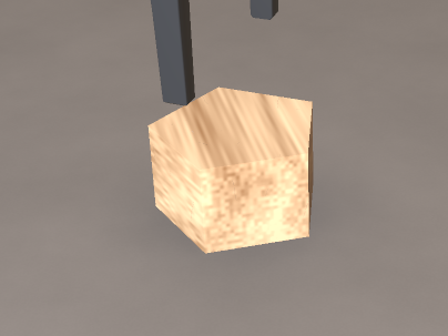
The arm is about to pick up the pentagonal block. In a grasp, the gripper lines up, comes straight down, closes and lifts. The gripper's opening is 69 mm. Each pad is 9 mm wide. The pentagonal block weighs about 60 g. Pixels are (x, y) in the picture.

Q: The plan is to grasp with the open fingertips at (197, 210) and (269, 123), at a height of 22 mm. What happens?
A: It's held firmly, and lifts cleanly.
